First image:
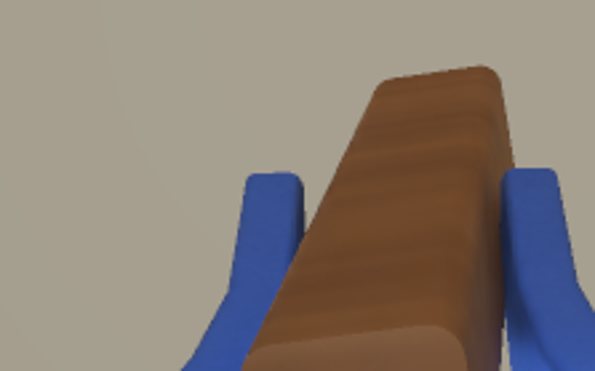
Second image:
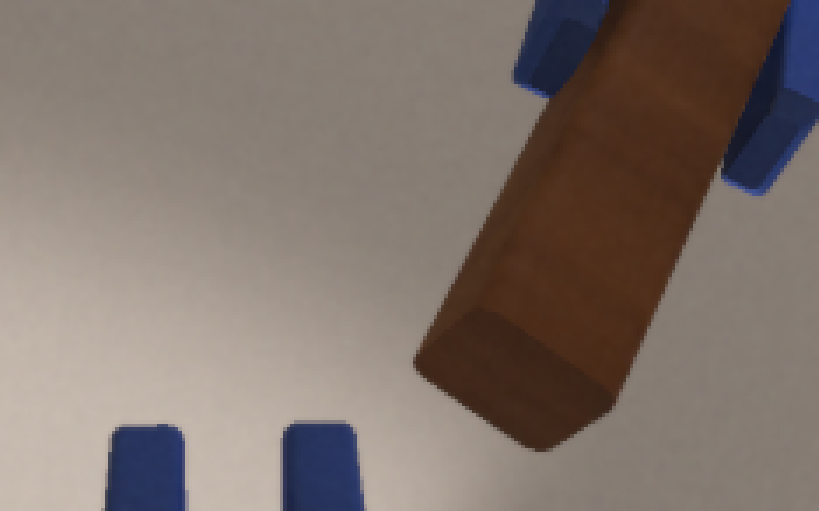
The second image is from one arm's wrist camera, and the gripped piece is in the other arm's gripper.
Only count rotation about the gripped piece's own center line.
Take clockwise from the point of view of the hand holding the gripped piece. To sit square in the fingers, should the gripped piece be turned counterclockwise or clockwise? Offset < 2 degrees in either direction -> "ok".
clockwise
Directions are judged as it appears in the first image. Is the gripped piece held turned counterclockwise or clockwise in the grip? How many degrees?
counterclockwise, 8.9 degrees
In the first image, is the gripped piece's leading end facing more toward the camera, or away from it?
away
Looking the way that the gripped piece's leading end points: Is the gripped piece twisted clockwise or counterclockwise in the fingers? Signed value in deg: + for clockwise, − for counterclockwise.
-8.9
